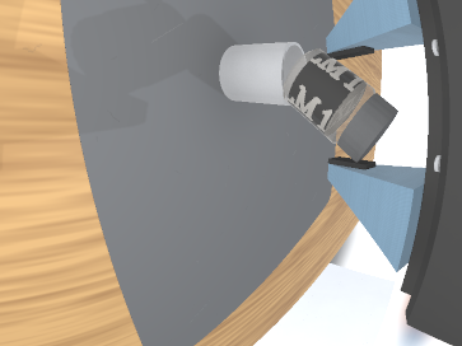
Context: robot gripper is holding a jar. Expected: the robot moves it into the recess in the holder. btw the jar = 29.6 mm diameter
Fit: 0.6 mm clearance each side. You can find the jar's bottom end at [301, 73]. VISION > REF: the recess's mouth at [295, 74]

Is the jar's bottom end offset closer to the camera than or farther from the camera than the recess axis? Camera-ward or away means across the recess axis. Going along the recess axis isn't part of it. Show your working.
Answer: Leading end at [301, 73], recess at [295, 74]
Gap along the axis ≈ 9.1 mm
Pushed straight in, it lands at [285, 73]
Its miss has a component of 10.6 px closer to the camera
Scale that way ≈ 0.82 px/mm
Offset = 10.6 / 0.82 = 12.9 mm
So: closer
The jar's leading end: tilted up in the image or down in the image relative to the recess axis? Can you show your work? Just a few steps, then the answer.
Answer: Leading end at [301, 73]
30 mm back along its center line: [349, 112]
If it were straight, that would be at [362, 75]
The difference has a component of 37.7 px down in the image
At about 2.34 px/mm, that's 37.7 / 2.34 = 16.1 mm
Its rear end leans asin(16.1 / 30) = 32° that way, so its leading end points up in the image
So: up
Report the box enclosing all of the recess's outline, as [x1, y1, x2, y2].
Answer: [282, 44, 306, 103]
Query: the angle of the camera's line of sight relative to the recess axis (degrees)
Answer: 66°
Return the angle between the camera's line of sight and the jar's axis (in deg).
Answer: 66°
